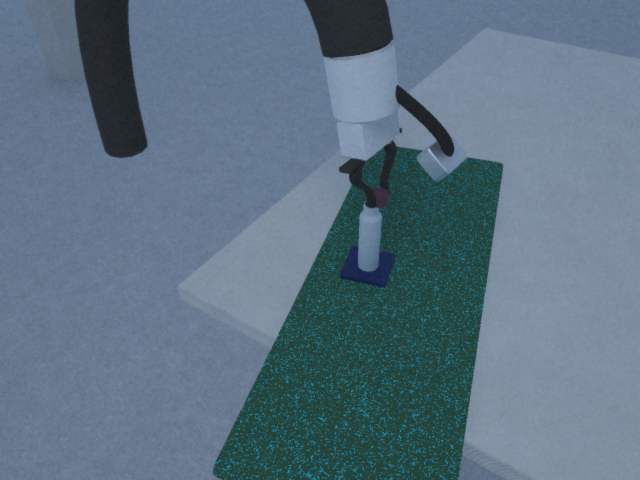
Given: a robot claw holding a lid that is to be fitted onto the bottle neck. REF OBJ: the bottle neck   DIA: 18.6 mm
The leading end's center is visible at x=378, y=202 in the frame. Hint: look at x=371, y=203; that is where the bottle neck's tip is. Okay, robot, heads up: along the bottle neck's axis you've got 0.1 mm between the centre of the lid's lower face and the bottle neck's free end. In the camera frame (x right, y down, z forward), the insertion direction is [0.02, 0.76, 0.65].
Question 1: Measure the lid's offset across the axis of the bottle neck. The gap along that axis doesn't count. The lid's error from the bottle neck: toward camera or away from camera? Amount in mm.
Away from camera, 3 mm.
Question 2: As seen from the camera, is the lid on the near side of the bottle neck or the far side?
far
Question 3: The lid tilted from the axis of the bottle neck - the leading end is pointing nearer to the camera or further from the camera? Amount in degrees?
0°
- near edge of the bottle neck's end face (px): x=371, y=208
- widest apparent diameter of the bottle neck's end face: 16 px
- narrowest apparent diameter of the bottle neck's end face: 9 px
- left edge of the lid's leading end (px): x=368, y=201
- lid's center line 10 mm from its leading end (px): x=378, y=195
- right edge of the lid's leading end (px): x=387, y=202
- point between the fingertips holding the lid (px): x=378, y=201
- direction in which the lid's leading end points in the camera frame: [0.02, 0.76, 0.65]
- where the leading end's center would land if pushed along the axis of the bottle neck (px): x=378, y=202
